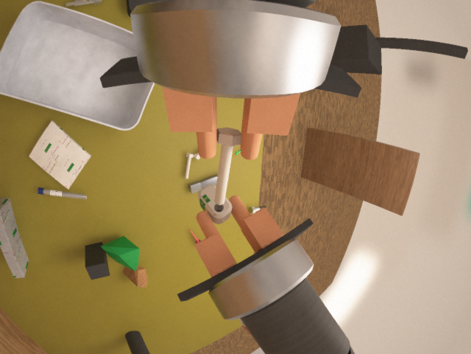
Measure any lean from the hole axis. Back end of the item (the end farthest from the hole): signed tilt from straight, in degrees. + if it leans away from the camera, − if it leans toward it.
29°

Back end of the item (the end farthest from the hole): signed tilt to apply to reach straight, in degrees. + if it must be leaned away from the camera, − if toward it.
-29°

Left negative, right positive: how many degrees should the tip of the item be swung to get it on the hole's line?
3°
